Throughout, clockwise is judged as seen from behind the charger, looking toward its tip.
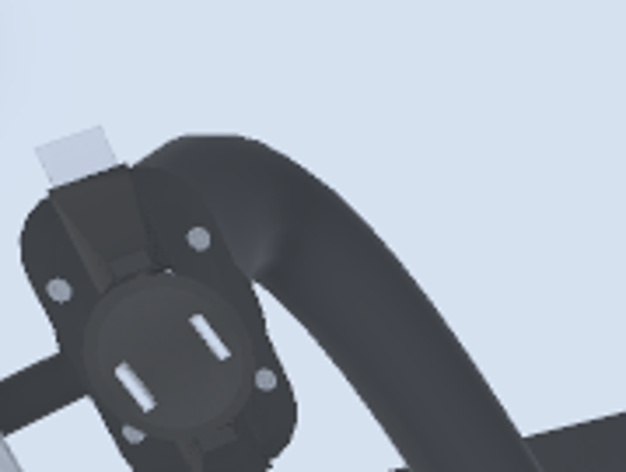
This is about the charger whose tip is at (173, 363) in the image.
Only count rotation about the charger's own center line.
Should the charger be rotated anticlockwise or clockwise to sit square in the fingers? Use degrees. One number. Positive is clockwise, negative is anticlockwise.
-12
